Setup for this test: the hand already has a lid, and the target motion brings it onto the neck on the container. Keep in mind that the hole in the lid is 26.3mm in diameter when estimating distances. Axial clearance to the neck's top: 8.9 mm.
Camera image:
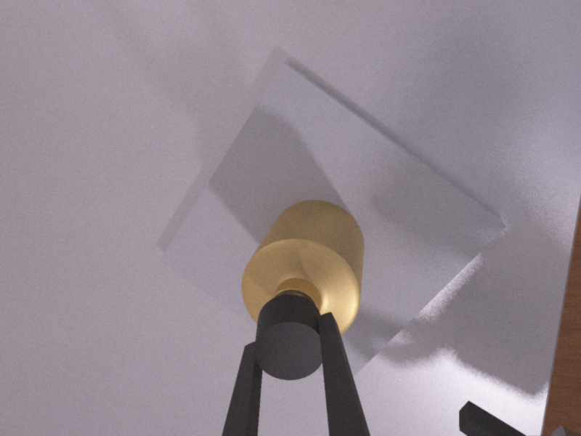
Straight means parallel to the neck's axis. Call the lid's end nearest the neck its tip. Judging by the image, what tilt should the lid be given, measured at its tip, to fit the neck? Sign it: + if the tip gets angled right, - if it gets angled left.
10.8°
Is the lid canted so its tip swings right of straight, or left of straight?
Left
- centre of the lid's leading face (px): [289, 321]
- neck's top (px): [293, 310]
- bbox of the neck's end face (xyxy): [270, 289, 317, 331]
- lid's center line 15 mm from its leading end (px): [289, 341]
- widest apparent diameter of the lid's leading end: 64 px
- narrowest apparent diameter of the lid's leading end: 54 px
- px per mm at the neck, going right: 2.0
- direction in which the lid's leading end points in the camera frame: [0.00, -0.36, 0.93]
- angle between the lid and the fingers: 0.0 degrees
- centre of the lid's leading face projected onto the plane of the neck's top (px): [293, 311]
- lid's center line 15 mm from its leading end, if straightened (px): [283, 340]
